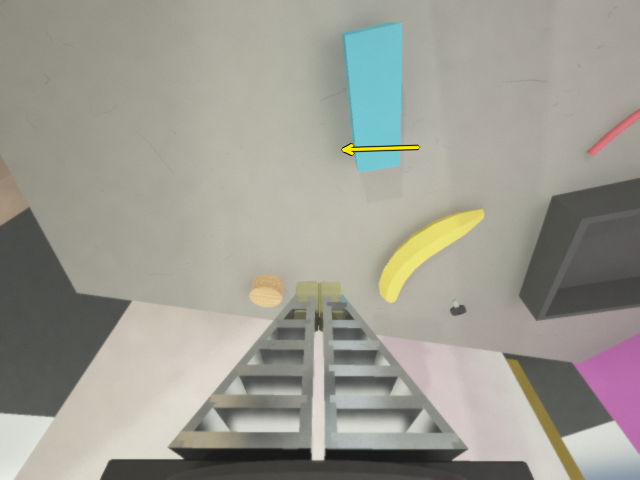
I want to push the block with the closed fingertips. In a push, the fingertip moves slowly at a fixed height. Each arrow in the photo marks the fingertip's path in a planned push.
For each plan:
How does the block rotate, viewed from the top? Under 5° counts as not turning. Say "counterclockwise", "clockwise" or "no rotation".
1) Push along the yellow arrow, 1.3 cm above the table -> clockwise
